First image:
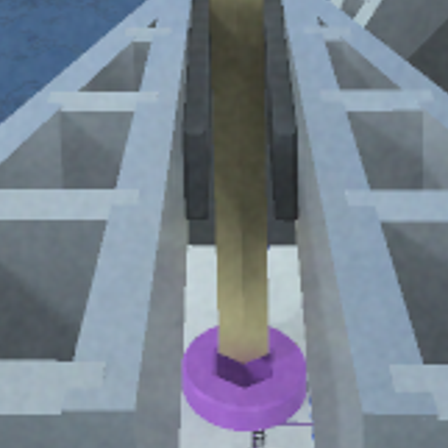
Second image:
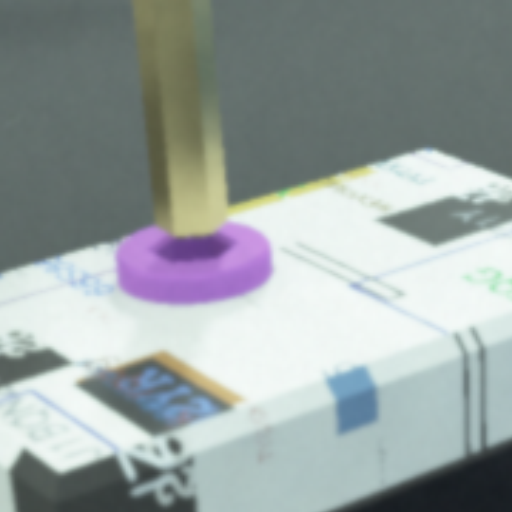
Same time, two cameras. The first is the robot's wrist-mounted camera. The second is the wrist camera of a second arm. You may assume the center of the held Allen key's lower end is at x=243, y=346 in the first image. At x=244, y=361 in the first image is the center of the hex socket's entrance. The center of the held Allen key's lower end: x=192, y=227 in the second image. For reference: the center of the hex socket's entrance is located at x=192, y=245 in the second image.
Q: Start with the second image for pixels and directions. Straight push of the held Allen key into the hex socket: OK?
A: Yes. It's lined up and straight, so push it straight in.
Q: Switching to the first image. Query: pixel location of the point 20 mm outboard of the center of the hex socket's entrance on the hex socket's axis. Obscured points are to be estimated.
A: x=240, y=208
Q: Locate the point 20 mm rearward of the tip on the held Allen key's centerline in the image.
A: x=240, y=192
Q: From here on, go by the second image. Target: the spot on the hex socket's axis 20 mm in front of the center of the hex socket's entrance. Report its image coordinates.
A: x=173, y=36
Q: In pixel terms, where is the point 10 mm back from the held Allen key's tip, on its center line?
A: x=182, y=124
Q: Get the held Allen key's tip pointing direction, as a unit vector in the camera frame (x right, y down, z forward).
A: [0.04, 0.87, 0.49]
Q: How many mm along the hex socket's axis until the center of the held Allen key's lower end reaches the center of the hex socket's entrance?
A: 1.9 mm
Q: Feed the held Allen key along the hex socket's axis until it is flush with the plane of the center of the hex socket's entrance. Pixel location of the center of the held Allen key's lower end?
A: x=194, y=246
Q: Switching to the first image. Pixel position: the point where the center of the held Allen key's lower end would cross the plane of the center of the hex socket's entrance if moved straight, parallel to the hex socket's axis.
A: x=244, y=360
